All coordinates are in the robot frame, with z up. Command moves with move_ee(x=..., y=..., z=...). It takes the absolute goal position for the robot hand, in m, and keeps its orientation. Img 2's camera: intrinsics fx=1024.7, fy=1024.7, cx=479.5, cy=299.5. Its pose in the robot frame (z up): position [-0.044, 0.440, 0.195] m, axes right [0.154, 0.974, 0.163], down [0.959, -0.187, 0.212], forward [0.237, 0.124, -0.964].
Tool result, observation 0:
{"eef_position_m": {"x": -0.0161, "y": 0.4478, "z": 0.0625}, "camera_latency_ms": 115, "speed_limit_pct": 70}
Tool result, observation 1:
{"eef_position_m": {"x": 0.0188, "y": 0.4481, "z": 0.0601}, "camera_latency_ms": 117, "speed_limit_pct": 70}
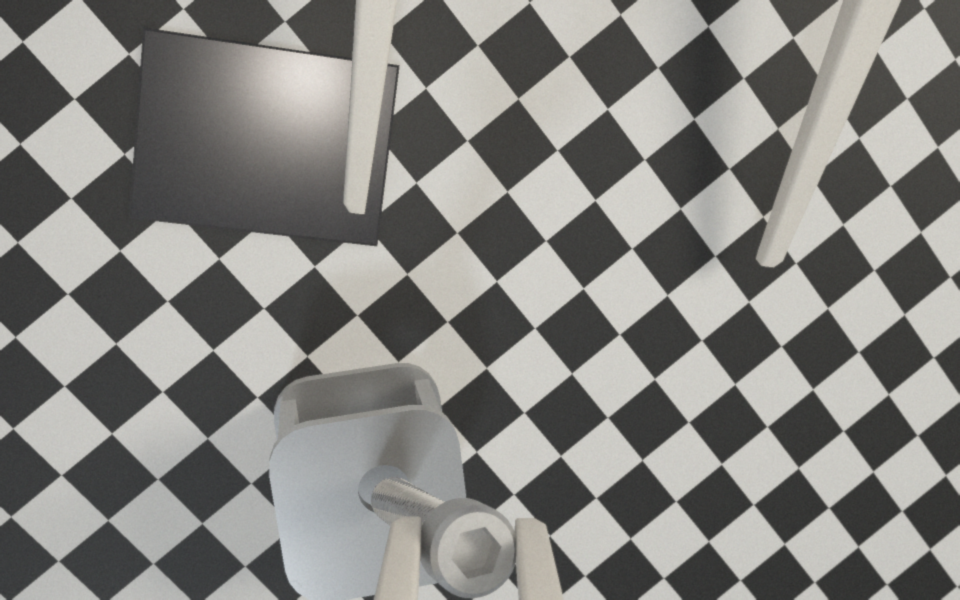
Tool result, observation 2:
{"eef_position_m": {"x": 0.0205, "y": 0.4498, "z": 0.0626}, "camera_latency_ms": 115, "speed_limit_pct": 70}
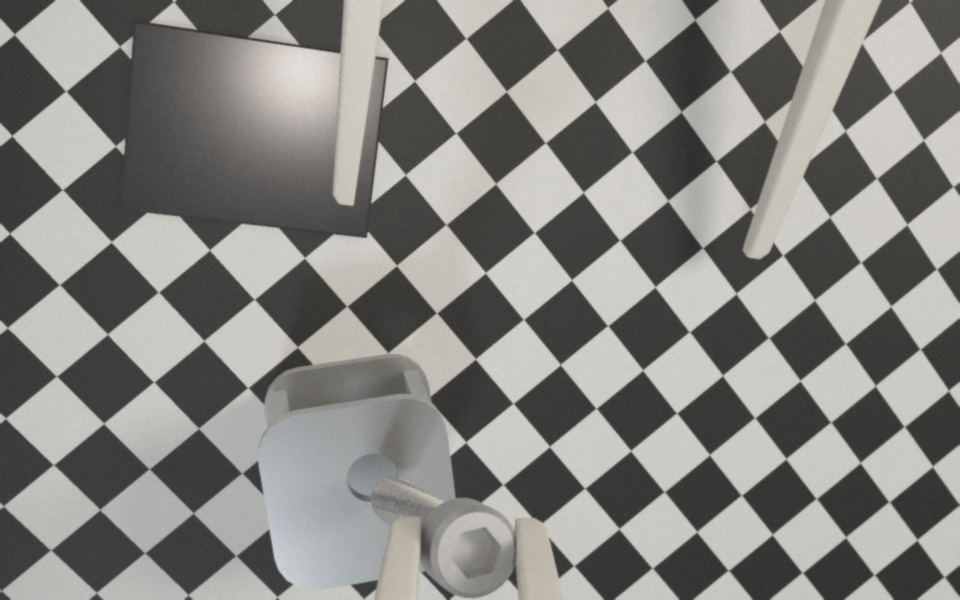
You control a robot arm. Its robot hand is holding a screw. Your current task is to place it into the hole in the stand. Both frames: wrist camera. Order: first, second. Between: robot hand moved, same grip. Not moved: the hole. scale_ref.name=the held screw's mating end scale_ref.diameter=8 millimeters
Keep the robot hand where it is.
move_ee(x=0.0205, y=0.4498, z=0.0626)
